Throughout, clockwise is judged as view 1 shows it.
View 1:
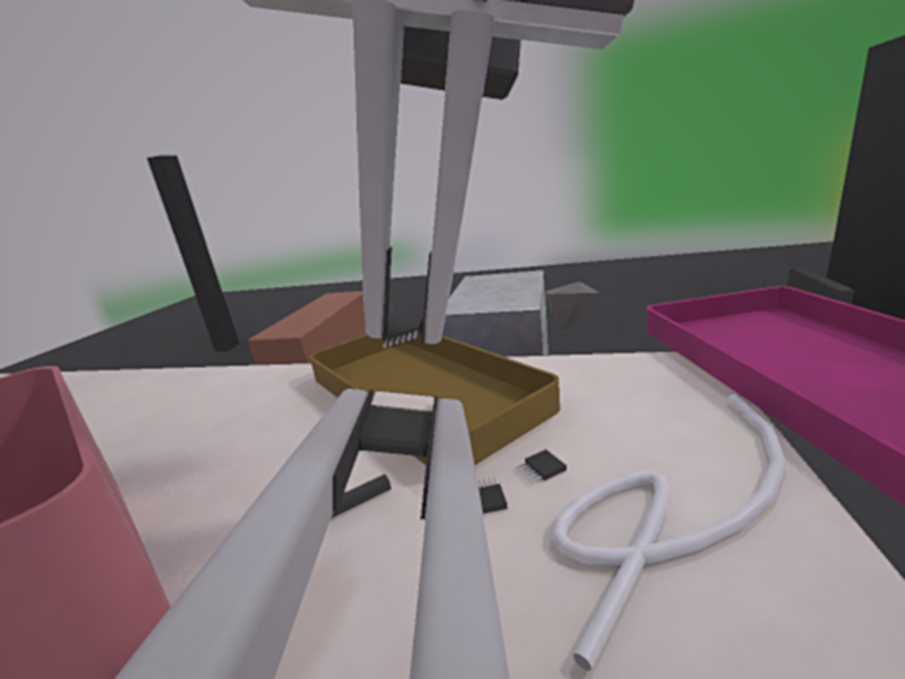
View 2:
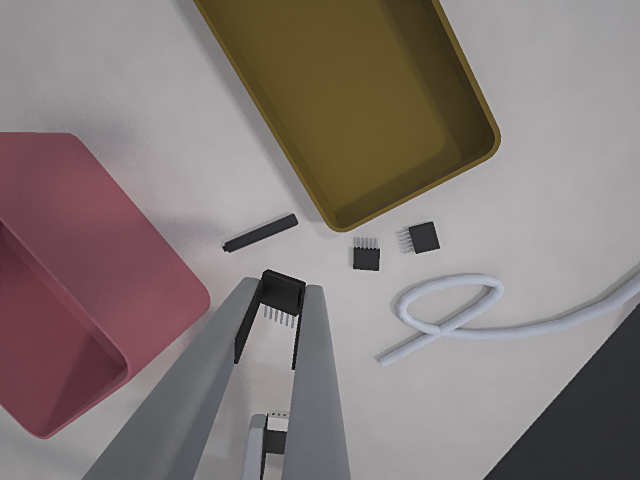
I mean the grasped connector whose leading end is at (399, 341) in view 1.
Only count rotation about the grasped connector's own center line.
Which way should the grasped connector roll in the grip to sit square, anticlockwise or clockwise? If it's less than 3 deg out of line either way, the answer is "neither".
Clockwise
